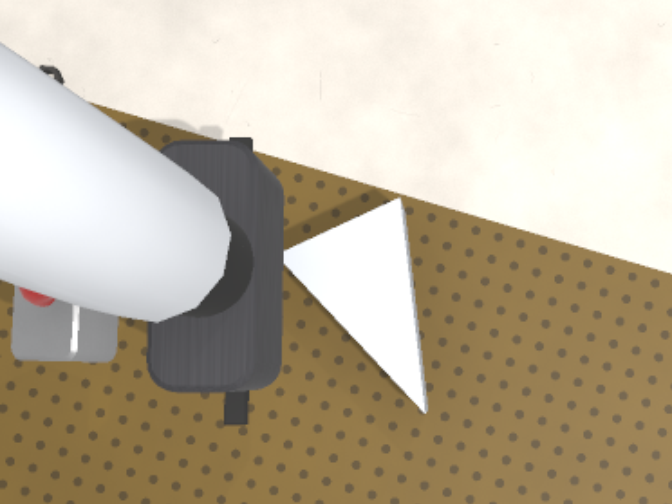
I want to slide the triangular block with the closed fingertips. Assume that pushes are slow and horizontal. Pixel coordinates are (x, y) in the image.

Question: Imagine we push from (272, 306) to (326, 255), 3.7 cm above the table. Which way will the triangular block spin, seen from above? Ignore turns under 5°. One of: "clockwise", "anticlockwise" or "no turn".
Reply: clockwise
